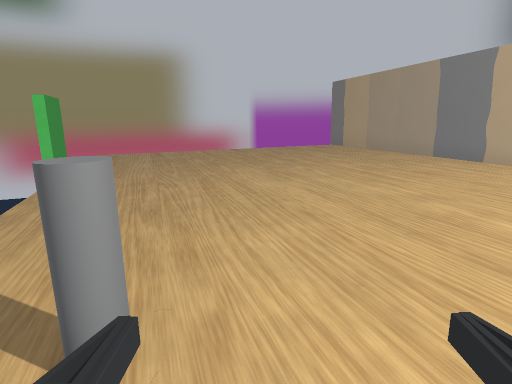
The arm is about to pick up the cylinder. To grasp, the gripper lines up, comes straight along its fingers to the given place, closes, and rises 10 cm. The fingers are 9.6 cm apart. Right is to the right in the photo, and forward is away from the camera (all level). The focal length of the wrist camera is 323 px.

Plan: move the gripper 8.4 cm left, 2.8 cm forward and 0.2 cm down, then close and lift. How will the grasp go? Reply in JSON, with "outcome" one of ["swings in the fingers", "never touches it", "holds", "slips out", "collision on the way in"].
{"outcome": "never touches it"}
